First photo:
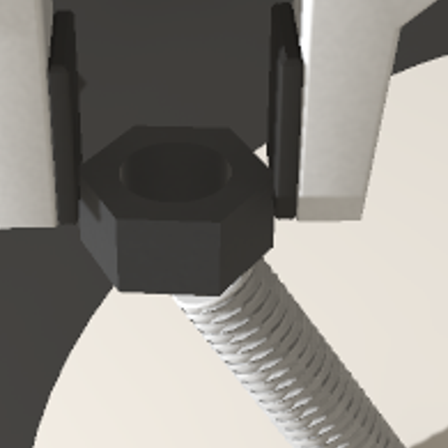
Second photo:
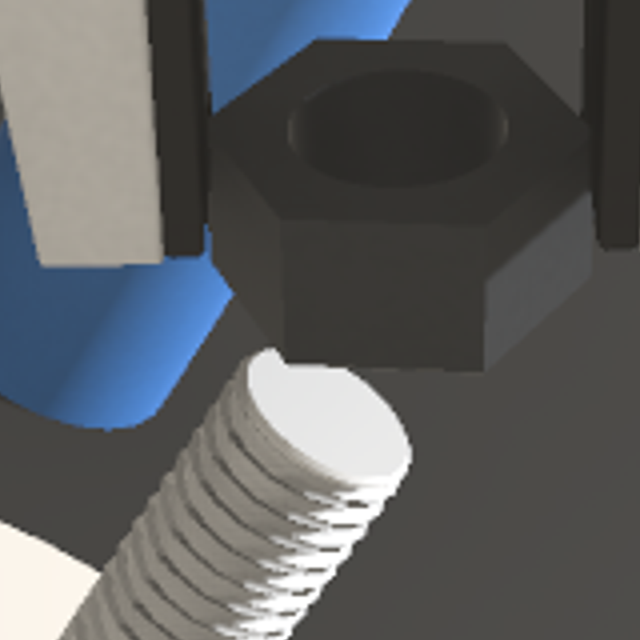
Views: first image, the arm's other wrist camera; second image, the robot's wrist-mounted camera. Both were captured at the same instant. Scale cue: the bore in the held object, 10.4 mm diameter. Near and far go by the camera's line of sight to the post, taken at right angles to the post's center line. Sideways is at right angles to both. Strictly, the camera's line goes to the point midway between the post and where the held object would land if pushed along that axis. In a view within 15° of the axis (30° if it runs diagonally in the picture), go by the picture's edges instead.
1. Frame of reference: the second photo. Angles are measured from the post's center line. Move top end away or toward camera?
away
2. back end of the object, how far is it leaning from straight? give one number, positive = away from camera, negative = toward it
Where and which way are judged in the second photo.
-14°
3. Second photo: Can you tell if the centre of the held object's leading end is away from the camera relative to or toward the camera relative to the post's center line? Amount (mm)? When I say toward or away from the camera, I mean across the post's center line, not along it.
3.2 mm away
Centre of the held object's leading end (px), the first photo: (175, 245)
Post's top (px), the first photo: (211, 269)
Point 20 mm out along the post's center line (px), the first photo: (102, 129)
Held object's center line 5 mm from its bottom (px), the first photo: (175, 202)
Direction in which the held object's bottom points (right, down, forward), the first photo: [0.07, 0.81, 0.58]
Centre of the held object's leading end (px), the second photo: (398, 274)
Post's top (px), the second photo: (328, 412)
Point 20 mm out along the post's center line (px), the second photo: (545, 101)
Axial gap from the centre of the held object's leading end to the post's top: 6.8 mm
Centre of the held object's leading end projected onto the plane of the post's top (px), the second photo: (329, 373)
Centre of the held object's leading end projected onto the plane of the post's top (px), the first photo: (212, 291)
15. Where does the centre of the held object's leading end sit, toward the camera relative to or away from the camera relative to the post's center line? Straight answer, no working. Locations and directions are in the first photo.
Toward
